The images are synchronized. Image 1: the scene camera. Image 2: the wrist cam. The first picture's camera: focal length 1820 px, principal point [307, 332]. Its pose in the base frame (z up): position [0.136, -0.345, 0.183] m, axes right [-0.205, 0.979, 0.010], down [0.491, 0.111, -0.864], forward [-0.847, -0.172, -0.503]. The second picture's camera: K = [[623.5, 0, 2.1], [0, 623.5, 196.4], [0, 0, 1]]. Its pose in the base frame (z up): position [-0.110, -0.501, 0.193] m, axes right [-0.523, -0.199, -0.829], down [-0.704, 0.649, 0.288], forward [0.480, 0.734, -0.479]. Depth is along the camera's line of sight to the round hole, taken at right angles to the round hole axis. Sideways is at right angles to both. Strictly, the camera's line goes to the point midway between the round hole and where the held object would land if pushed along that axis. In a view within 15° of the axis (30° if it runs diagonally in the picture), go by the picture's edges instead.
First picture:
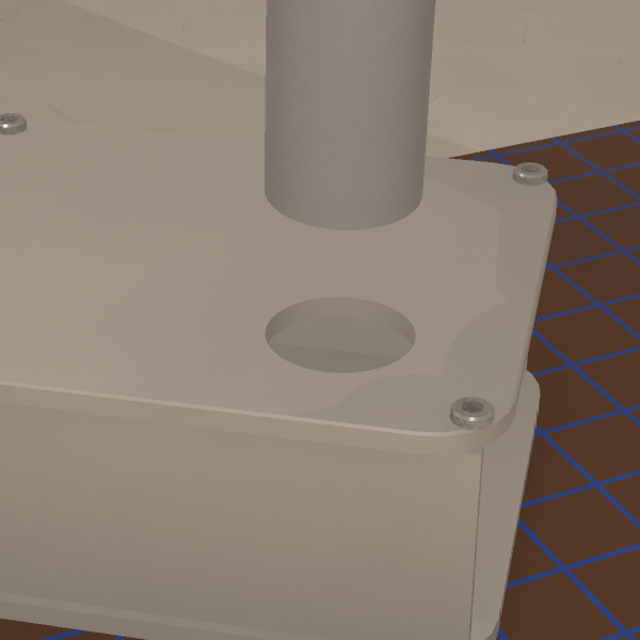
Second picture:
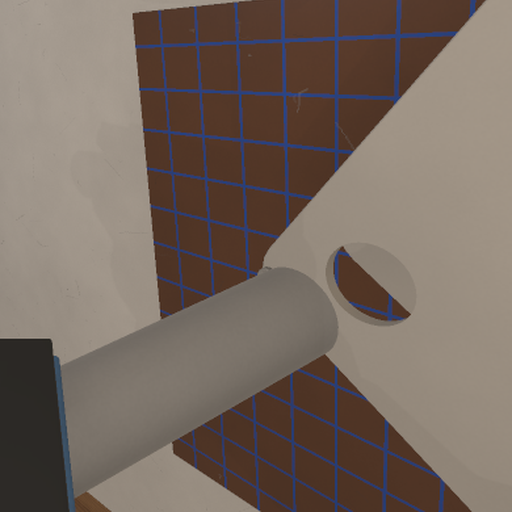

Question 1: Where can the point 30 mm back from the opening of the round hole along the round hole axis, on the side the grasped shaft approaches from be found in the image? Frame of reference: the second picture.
[298, 330]
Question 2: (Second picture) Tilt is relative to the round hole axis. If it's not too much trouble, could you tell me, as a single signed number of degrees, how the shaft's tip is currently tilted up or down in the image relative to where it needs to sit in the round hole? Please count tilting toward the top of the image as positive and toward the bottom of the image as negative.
-3°
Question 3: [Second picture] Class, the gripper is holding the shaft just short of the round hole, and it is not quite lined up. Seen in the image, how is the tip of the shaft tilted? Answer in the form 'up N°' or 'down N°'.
down 3°
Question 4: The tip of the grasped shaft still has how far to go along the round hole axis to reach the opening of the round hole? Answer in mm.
26 mm
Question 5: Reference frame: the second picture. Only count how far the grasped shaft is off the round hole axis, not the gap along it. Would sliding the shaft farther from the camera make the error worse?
Yes
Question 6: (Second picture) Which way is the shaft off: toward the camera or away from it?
Away from the camera, 1 mm.
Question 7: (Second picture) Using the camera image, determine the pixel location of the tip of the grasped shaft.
[294, 311]
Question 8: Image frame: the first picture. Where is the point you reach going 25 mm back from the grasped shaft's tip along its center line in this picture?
[349, 27]
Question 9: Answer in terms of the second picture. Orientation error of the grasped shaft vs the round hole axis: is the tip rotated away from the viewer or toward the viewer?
Toward
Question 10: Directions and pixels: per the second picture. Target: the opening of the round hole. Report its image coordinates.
[368, 284]
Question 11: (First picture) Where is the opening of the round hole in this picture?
[340, 333]
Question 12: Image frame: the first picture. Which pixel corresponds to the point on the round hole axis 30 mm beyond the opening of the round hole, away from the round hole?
[344, 152]
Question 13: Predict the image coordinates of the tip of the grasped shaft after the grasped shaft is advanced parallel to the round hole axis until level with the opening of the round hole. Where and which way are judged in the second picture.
[354, 274]
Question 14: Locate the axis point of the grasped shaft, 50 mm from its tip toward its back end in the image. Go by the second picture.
[134, 394]
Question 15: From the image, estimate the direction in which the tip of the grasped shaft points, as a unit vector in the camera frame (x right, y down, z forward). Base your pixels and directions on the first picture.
[-0.02, 0.83, 0.56]
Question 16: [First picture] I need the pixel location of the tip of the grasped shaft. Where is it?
[343, 189]
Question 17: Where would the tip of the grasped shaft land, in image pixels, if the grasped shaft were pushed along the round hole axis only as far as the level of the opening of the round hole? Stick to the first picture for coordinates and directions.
[340, 347]
